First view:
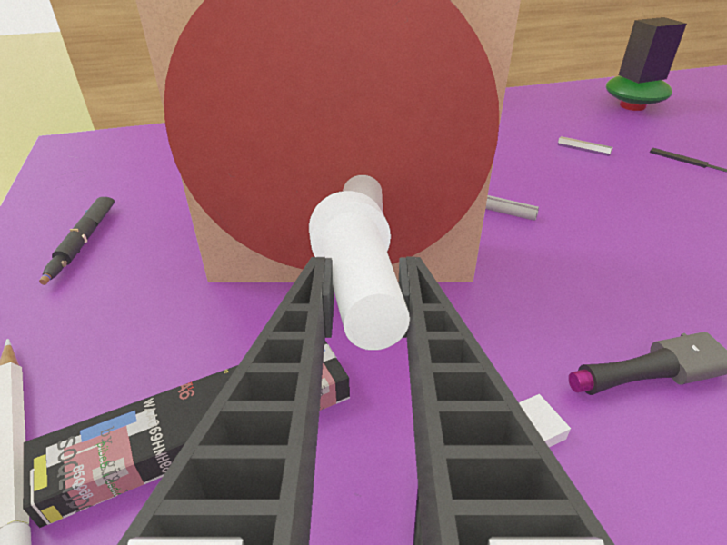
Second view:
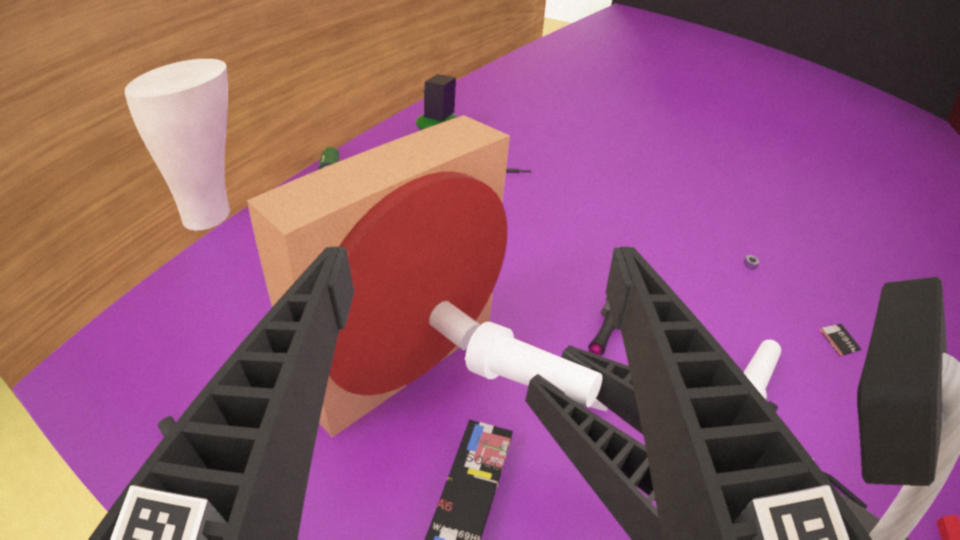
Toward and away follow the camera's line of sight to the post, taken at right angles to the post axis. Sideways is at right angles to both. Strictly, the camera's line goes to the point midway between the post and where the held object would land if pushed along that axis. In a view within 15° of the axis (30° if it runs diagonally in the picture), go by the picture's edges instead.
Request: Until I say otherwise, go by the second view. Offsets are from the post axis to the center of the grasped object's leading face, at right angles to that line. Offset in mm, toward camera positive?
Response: 7.9 mm
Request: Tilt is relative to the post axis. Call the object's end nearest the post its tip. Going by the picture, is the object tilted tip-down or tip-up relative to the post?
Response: tip-down
